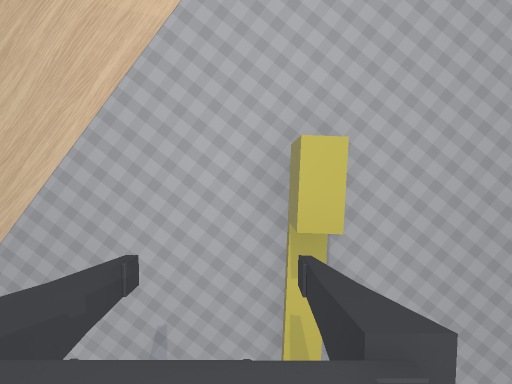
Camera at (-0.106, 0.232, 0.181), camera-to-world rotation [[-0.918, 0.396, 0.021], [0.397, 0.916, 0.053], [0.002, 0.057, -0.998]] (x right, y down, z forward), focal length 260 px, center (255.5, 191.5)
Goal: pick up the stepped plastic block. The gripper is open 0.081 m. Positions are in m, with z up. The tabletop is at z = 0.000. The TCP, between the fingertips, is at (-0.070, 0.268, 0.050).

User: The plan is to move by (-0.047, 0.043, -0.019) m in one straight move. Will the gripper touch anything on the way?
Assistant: No.
